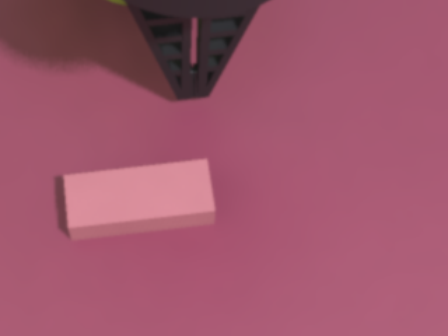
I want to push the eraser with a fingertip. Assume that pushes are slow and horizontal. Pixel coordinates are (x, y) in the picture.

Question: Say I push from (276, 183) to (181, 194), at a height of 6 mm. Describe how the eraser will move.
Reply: It slides along with almost no turn.
